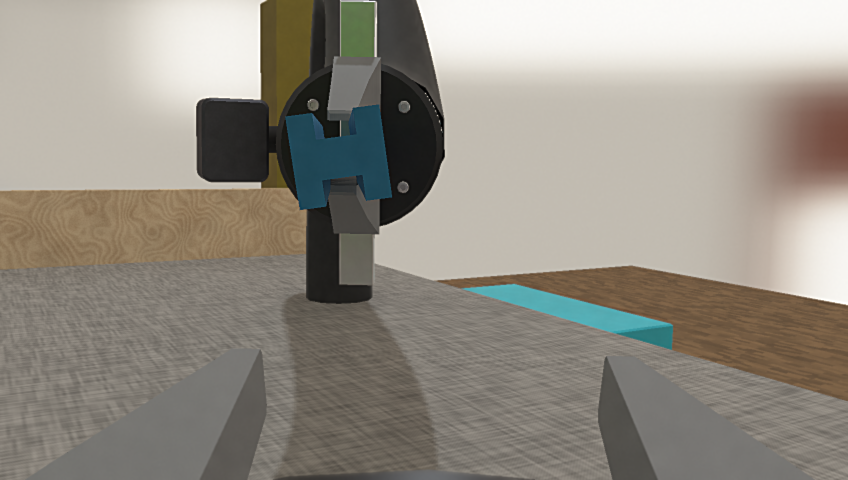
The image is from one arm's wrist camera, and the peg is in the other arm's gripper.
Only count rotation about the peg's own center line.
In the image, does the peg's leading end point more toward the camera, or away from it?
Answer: toward
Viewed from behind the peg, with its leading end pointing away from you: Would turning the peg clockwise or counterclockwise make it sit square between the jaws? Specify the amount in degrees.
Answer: counterclockwise, 8 degrees
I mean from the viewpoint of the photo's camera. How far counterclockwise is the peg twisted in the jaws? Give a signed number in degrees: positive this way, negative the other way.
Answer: 8
